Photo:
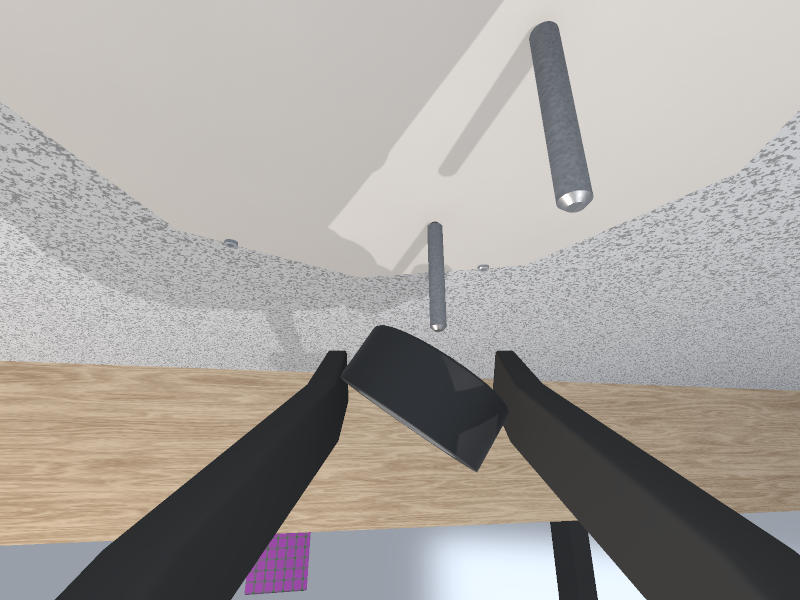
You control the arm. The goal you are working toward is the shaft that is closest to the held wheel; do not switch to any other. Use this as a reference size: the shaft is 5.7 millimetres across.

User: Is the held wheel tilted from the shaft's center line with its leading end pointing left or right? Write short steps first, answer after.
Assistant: Leading end at (439, 369)
10 mm back along its center line: (422, 396)
If it were straight, that would be at (440, 401)
The difference has a component of 17.6 px left
At about 3.18 px/mm, that's 17.6 / 3.18 = 5.5 mm
Its rear end leans asin(5.5 / 10) = 33° that way, so its leading end points right
So: right

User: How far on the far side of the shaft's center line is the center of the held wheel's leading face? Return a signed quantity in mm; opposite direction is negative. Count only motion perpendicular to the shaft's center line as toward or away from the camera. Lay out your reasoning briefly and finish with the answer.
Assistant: Leading end at (439, 369), shaft at (438, 330)
Gap along the axis ≈ 13.5 mm
Pushed straight on, it lands at (437, 329)
Its miss has a component of 1.1 px towards the camera
Scale that way ≈ 0.82 px/mm
Offset = 1.1 / 0.82 = 1.3 mm
So: -1.3

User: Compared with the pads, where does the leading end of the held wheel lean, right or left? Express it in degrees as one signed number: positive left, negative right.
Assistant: -34
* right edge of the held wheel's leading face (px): (509, 413)
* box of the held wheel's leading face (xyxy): [375, 324, 509, 414]
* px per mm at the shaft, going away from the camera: 0.8
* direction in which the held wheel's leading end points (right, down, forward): [0.55, -0.79, 0.27]
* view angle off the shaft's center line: 74°
